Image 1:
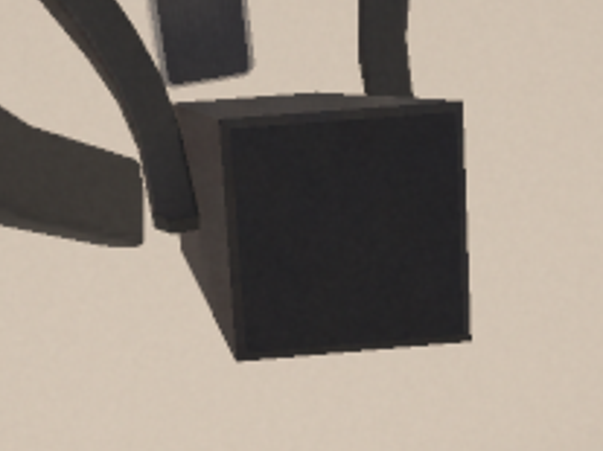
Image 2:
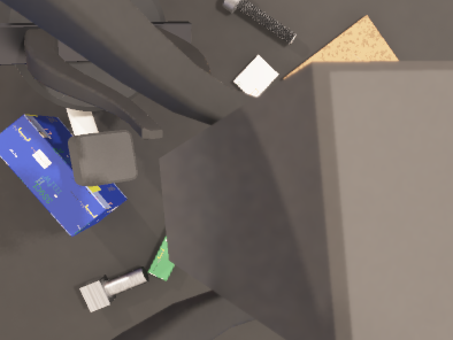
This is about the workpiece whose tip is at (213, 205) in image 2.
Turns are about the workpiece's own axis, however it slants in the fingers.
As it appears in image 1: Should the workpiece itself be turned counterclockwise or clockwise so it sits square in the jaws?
counterclockwise
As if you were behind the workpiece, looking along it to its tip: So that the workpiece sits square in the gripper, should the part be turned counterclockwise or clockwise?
clockwise
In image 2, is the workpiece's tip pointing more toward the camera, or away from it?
away
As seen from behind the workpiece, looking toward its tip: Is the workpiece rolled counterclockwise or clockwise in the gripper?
counterclockwise
